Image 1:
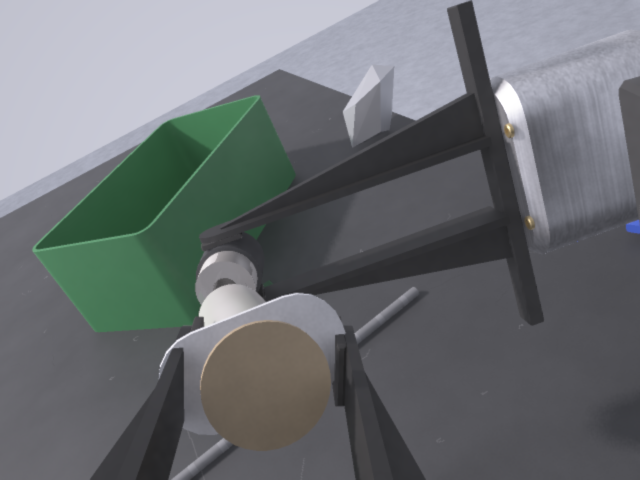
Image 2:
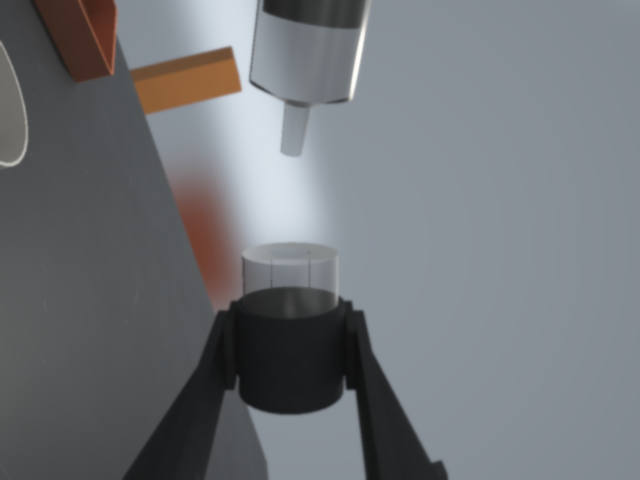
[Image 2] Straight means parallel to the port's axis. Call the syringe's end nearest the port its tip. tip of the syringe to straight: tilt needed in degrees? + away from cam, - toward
-15°
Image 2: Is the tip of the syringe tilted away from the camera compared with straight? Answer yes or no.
yes
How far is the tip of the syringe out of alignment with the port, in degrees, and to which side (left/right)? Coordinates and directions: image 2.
9 degrees, left
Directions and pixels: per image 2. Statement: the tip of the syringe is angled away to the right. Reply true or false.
false
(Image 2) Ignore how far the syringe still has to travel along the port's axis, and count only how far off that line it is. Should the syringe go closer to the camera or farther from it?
Farther
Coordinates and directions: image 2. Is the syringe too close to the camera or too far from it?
Too close
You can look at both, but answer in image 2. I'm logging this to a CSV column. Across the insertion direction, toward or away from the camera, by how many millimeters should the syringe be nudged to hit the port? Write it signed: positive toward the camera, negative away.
-4.0
